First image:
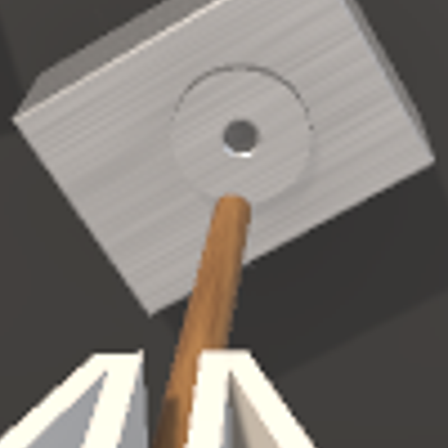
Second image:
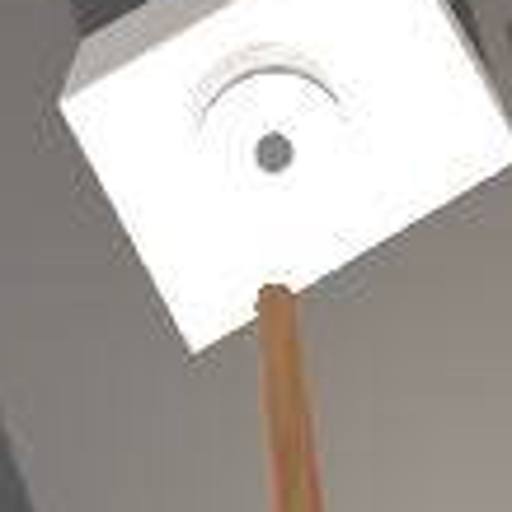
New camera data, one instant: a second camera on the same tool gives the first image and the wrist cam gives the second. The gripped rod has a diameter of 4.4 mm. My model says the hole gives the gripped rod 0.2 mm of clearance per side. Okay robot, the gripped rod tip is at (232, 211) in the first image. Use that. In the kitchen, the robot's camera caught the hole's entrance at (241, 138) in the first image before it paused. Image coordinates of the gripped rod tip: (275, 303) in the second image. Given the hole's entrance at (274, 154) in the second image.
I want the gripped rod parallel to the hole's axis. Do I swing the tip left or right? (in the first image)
left
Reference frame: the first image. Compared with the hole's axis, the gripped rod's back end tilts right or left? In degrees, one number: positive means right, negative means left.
-3
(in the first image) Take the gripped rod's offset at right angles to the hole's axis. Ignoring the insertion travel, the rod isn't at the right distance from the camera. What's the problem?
It's too close to the camera.
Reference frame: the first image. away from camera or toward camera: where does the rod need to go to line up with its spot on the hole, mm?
away from camera, 1.7 mm
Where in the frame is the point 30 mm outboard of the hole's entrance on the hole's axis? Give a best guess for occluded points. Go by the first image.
(234, 217)
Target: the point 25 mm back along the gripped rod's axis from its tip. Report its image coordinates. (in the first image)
(212, 304)
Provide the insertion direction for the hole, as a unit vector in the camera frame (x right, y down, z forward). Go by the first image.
[-0.03, -0.41, 0.91]
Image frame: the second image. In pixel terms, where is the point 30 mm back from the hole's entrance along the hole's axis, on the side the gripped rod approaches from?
(274, 273)
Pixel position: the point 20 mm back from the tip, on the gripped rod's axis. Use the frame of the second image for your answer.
(287, 420)
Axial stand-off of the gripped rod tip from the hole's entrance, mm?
32.6 mm
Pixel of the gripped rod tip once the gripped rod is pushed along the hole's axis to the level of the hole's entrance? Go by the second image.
(274, 168)
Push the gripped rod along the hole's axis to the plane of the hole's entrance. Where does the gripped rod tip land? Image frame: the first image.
(240, 126)
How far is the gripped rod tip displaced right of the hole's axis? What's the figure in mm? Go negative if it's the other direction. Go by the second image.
+0.1
